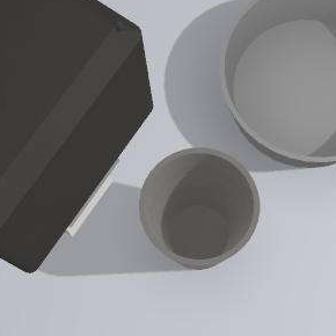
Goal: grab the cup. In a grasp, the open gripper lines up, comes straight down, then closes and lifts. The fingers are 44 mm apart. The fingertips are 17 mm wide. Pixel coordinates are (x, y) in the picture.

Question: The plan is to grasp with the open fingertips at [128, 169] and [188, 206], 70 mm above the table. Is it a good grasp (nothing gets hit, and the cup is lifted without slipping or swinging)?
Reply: Yes
